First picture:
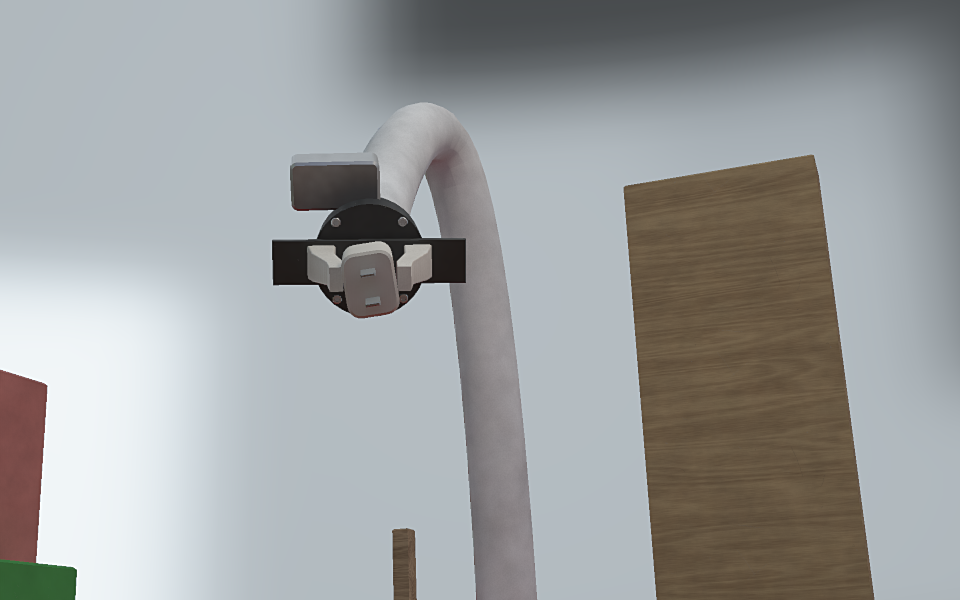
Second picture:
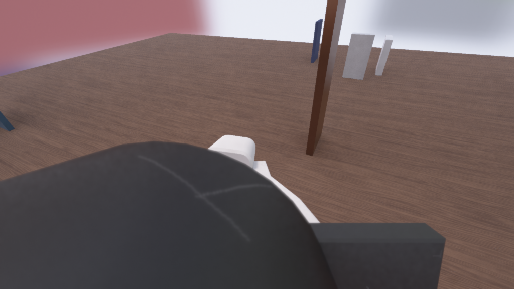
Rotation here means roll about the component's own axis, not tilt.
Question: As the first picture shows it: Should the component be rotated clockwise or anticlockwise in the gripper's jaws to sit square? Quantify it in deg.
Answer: Clockwise, 9 degrees
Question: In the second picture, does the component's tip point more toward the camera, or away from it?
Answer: Away
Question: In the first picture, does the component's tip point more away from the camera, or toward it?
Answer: Toward
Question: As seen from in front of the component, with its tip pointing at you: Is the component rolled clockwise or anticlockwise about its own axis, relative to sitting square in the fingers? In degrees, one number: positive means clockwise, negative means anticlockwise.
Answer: -9
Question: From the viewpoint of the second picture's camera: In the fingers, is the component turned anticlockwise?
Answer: No
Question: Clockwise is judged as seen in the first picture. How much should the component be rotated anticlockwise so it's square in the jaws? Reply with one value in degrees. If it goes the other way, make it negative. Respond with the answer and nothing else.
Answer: -9
